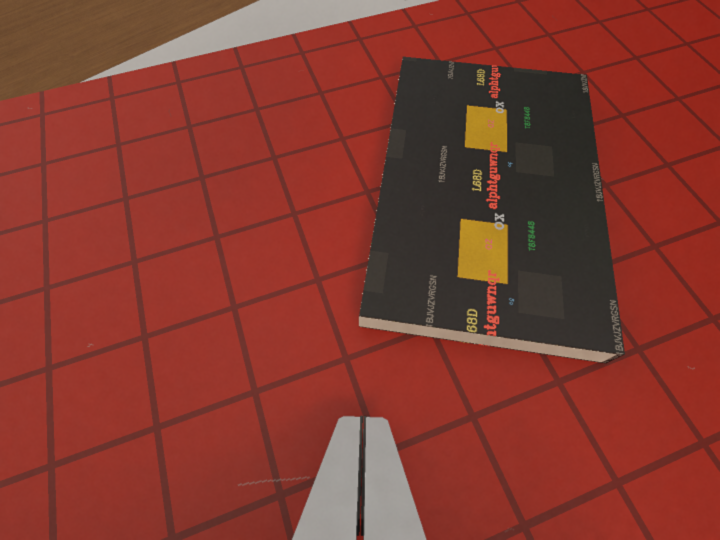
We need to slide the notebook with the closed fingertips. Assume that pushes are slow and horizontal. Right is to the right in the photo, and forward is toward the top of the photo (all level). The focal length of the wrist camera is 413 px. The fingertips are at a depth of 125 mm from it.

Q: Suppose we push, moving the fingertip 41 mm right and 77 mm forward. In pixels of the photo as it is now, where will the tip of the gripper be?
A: (467, 214)

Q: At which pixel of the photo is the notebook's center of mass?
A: (487, 184)

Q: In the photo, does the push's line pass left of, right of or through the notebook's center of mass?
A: Through it

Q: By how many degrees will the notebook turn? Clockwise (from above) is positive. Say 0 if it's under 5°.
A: 0
